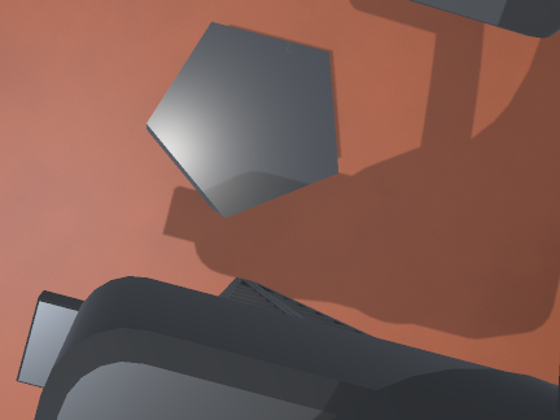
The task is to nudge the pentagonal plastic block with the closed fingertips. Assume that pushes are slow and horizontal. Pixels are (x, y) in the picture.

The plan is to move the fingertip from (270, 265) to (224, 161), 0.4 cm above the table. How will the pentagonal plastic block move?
It slides, and turns clockwise by about 25° (seen from above).
